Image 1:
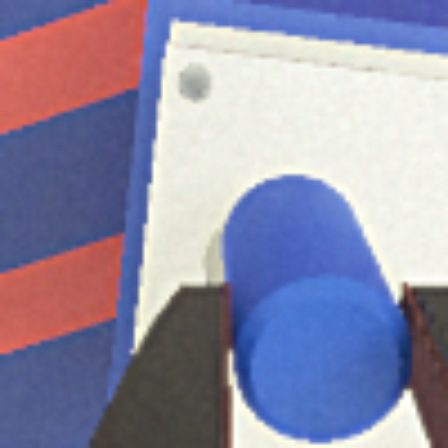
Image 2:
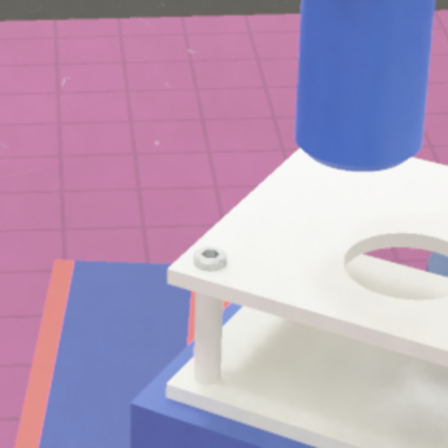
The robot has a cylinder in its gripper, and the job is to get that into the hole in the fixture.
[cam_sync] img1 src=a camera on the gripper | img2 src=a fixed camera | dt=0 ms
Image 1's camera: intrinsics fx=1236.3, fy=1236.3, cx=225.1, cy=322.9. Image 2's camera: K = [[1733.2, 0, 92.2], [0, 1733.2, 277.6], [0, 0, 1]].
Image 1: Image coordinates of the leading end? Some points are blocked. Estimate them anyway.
(290, 238)

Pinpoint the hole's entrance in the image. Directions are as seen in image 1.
(269, 267)

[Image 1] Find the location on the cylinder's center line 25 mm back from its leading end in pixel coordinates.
(304, 292)

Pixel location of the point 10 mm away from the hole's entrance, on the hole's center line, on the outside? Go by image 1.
(271, 287)

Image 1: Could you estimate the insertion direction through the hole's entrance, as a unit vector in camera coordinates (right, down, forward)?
[0.00, -0.38, 0.93]

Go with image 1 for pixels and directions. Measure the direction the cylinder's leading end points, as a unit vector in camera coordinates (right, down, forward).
[-0.03, -0.36, 0.93]

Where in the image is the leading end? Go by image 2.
(357, 149)

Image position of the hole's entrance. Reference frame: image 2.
(410, 265)

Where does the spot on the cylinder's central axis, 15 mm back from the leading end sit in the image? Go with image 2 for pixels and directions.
(363, 69)

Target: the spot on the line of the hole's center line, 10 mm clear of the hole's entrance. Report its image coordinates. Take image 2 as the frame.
(414, 215)

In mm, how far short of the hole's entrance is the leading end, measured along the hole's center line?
19.2 mm

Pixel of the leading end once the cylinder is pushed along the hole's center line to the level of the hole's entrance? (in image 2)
(350, 245)

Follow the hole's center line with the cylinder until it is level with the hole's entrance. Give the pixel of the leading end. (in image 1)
(284, 204)

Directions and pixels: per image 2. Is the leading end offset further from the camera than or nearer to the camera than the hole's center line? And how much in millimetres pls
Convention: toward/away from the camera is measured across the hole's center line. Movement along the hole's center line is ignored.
5.2 mm further

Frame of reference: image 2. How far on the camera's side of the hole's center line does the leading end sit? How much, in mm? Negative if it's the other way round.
-5.2
